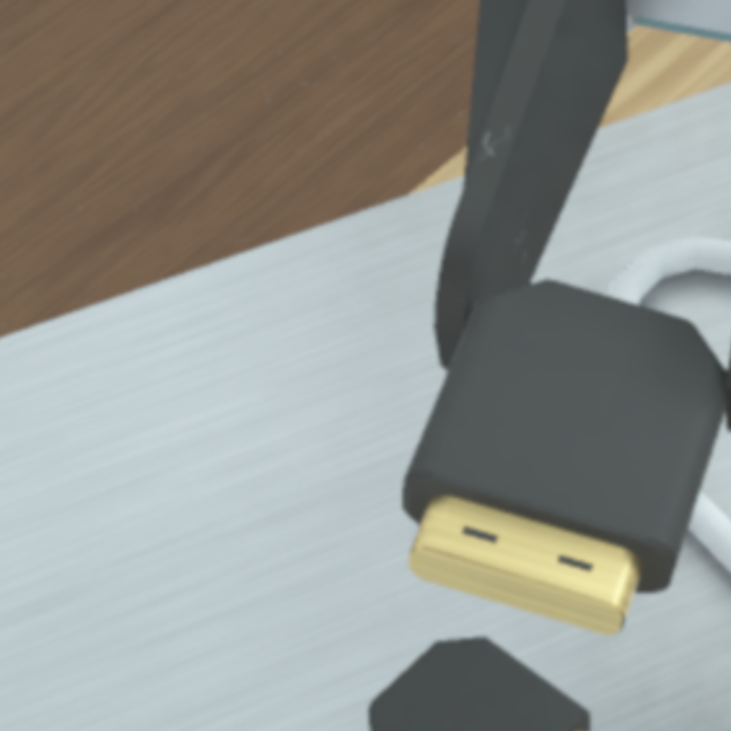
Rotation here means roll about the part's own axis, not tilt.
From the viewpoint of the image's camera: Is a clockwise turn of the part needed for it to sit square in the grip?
No
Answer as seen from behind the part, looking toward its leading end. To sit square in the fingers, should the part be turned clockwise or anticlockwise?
Clockwise
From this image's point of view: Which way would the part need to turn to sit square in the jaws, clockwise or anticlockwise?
Anticlockwise
